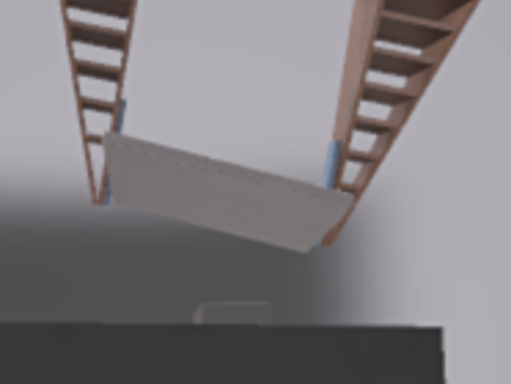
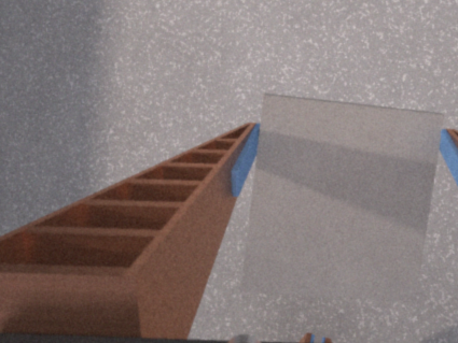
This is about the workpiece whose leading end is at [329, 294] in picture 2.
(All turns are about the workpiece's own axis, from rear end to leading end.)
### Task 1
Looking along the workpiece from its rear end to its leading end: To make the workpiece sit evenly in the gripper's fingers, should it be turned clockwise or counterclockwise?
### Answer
Clockwise
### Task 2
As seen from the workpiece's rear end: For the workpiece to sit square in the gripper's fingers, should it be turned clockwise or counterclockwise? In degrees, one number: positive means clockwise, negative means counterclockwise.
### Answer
5.2
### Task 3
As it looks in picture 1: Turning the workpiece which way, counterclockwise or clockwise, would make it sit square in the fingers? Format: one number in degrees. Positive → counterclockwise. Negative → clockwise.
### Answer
5.2
